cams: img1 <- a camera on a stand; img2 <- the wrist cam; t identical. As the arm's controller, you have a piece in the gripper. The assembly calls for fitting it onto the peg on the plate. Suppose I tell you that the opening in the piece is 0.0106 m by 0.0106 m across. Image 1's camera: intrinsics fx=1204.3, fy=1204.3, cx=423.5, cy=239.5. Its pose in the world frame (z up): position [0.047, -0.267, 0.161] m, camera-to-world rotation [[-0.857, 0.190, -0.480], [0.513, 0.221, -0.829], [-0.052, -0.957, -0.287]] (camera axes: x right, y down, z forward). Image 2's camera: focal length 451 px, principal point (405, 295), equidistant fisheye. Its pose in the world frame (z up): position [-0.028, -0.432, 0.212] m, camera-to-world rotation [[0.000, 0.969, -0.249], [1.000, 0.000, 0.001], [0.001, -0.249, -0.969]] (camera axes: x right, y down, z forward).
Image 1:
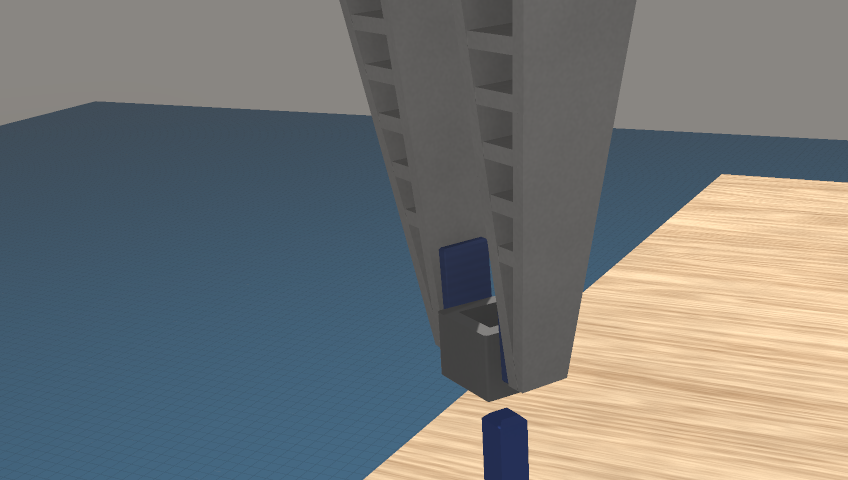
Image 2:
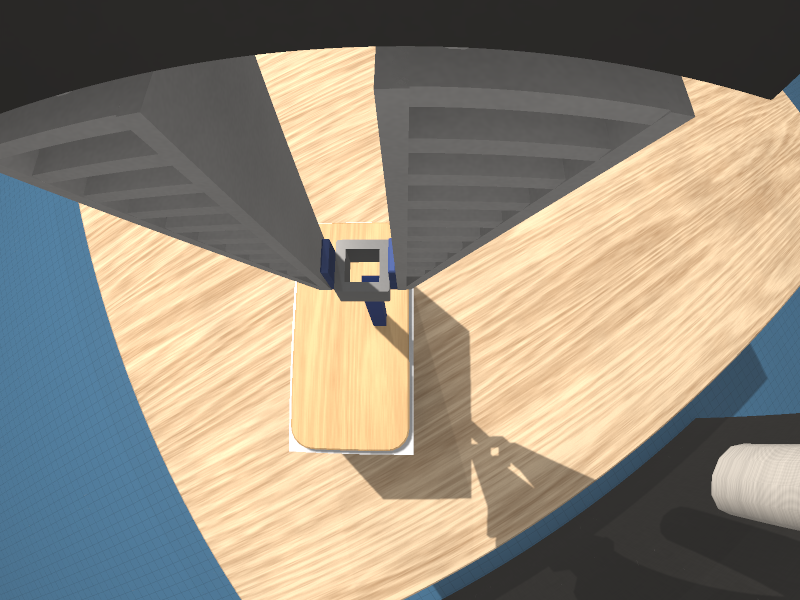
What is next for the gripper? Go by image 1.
It's lined up and straight, so push it straight on.
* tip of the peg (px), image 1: (504, 413)
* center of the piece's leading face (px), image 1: (500, 377)
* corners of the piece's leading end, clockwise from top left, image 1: (440, 374), (510, 353), (561, 380), (488, 403)
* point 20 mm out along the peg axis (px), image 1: (500, 316)
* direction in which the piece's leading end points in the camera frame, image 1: [0.06, 0.96, 0.29]
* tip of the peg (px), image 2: (370, 283)
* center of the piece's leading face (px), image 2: (365, 277)
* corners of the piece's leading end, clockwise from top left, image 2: (341, 253), (391, 253), (390, 301), (339, 301)
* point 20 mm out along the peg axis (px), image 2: (365, 265)
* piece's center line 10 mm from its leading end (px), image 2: (363, 268)
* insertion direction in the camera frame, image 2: [0.00, 0.25, 0.97]
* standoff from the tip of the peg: 7.3 mm
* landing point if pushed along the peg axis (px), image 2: (367, 283)
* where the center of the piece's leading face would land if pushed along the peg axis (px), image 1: (501, 412)
